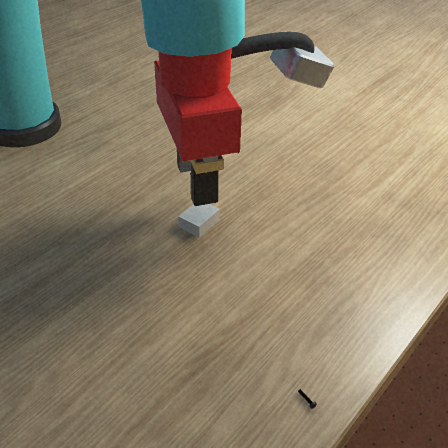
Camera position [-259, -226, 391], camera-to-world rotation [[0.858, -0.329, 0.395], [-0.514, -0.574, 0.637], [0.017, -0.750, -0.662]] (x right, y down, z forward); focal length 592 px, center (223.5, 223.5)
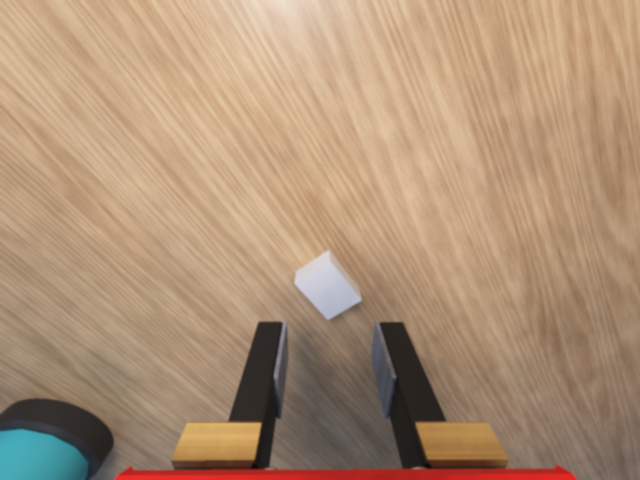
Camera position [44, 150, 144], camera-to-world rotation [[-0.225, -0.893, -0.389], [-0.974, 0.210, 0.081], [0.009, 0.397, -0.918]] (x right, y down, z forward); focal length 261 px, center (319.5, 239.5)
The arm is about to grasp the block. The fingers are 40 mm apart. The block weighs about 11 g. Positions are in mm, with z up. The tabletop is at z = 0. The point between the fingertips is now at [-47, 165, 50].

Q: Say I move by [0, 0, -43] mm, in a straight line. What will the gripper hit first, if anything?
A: The block

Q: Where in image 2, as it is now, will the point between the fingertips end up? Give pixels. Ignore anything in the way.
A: [327, 287]

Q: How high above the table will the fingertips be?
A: 7 mm
